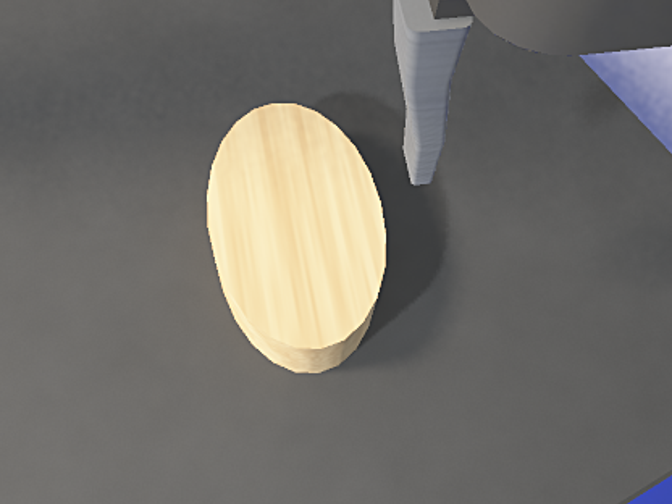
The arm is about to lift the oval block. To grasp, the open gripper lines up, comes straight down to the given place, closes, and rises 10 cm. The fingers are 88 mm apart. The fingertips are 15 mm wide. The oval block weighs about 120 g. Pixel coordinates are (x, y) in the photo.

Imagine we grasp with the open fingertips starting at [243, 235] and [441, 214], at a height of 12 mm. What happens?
A finger hits the oval block on the way in.
